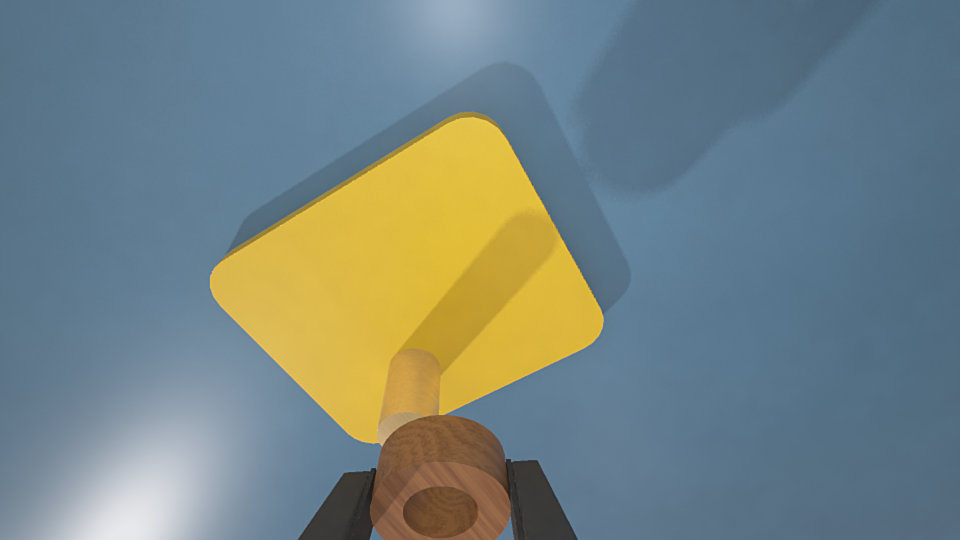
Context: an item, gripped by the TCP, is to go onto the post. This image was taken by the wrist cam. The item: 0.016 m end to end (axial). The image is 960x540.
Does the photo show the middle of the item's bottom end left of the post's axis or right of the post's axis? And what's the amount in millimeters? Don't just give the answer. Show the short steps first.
Leading end at (442, 462), post at (407, 435)
Gap along the axis ≈ 9.4 mm
Pushed straight on, it lands at (443, 436)
Its miss has a component of 35.5 px right
Scale that way ≈ 3.46 px/mm
Offset = 35.5 / 3.46 = 10.3 mm
Answer: right, 10.3 mm
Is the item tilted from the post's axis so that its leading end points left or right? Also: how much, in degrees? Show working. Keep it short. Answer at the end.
Leading end at (442, 462)
10 mm back along its center line: (441, 493)
If it were straight, that would be at (441, 493)
The difference has a component of 0.3 px left
At about 3.89 px/mm, that's 0.3 / 3.89 = 0.1 mm
Its back end leans asin(0.1 / 10) = 1° that way, so its leading end points right
Answer: right, 1°
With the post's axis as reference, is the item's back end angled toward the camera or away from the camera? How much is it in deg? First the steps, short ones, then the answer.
Leading end at (442, 462)
10 mm back along its center line: (441, 493)
If it were straight, that would be at (441, 493)
The difference has a component of 0.9 px toward the camera
At about 2.63 px/mm, that's 0.9 / 2.63 = 0.3 mm
Its back end leans asin(0.3 / 10) = 2° that way, so its leading end points away from the camera
Answer: toward, 2°
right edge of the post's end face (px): (438, 436)
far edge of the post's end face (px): (406, 456)
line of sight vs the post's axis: 46°
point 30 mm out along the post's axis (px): (397, 531)
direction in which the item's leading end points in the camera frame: [-0.04, -0.44, 0.90]
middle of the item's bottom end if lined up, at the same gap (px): (404, 461)
